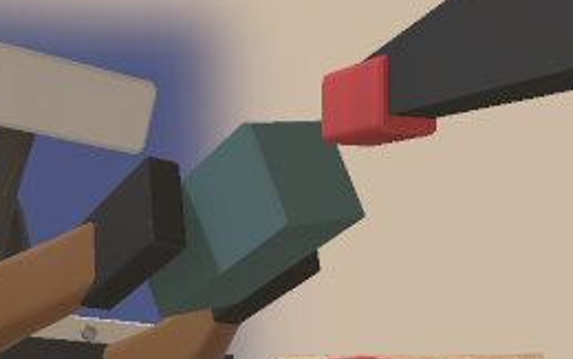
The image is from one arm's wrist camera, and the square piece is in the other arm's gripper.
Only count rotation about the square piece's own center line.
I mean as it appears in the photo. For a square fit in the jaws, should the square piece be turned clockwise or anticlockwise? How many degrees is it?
16.5 degrees clockwise

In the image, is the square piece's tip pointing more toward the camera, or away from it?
toward
